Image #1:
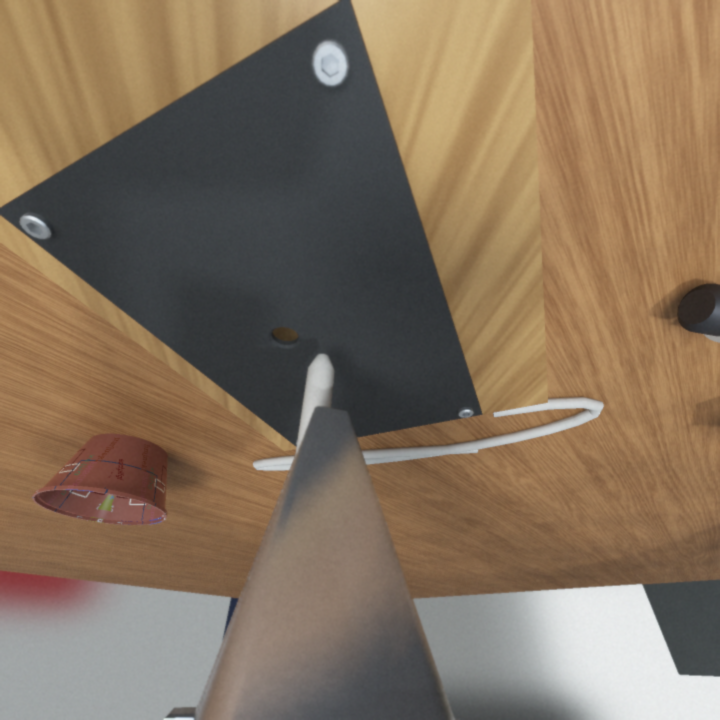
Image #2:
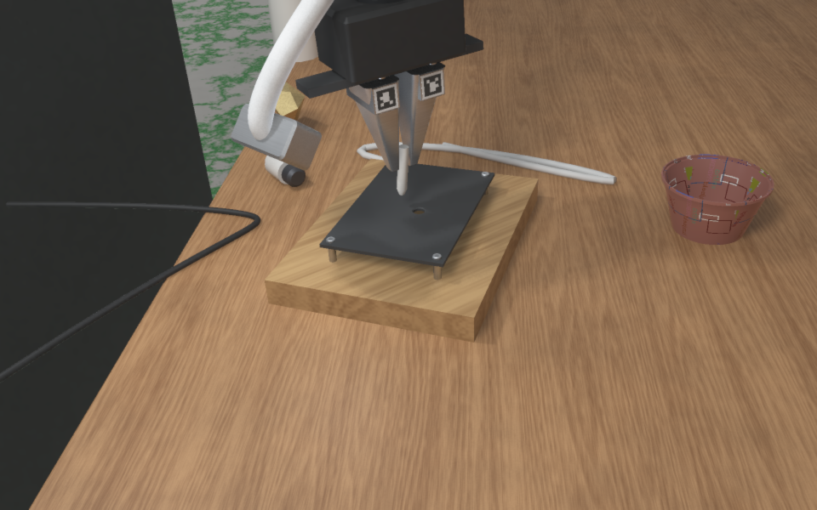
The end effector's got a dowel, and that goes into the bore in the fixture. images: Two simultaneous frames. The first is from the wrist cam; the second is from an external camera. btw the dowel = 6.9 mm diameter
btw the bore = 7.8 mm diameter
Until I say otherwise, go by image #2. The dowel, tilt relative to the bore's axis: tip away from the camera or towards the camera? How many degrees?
3° towards
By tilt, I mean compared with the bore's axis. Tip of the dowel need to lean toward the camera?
No
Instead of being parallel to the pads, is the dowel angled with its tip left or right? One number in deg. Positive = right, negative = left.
-8
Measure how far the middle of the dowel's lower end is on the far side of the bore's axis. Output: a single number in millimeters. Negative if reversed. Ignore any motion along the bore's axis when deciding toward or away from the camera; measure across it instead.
6.2
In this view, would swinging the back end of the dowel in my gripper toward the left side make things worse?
No
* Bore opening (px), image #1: x=284, y=338
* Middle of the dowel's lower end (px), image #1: x=322, y=357
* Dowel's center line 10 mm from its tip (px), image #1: x=318, y=390
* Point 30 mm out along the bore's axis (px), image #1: x=266, y=431
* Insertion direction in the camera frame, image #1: [0.01, -0.78, 0.62]
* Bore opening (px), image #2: x=418, y=210
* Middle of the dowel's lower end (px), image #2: x=401, y=194
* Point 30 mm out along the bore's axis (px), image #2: x=417, y=170
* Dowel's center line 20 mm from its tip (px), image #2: x=402, y=166
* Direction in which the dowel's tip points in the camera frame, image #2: [-0.04, 0.86, 0.50]
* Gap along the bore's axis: 9.7 mm
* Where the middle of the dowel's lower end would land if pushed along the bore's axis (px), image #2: x=402, y=206
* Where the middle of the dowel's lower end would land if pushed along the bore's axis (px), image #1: x=325, y=331
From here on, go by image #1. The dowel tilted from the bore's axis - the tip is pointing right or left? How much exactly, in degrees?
1° right
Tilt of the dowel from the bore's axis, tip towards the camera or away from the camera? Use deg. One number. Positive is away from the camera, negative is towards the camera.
-6
